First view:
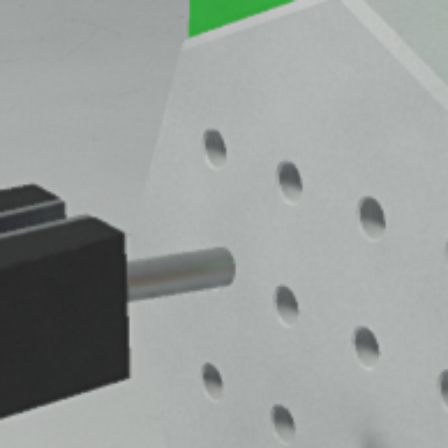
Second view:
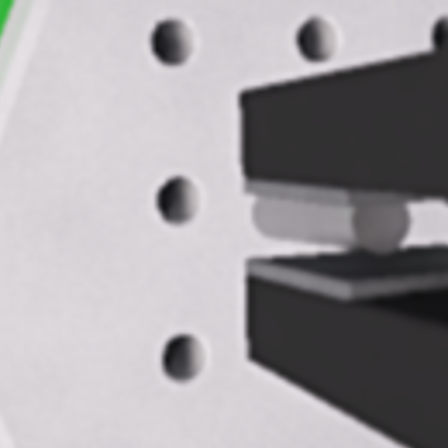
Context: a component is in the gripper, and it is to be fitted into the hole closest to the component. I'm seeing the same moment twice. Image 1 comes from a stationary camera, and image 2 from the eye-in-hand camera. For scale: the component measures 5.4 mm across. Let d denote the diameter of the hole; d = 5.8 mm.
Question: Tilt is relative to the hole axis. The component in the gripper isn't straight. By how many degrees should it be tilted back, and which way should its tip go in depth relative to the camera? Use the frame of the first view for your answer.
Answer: 4°, tip toward the camera
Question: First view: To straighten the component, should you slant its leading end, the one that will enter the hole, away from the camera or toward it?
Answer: toward
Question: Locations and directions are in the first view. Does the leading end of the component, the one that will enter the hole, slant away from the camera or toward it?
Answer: away
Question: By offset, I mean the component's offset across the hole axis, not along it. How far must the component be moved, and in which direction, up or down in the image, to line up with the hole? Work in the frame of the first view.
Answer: 1.8 mm up
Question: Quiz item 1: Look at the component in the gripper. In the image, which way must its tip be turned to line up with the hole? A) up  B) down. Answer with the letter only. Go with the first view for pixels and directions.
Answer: A
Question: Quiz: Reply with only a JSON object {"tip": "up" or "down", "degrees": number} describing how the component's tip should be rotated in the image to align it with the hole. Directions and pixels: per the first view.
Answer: {"tip": "up", "degrees": 3}
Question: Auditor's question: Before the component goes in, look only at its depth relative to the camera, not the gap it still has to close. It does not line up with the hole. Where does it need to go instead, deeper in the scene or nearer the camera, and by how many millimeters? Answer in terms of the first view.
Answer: Nearer the camera, 1.4 mm
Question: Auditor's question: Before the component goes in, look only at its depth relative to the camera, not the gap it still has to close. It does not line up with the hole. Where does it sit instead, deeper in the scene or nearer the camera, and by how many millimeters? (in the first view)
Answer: Deeper in the scene, 1.4 mm
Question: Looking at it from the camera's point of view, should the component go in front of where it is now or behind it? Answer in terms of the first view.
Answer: front
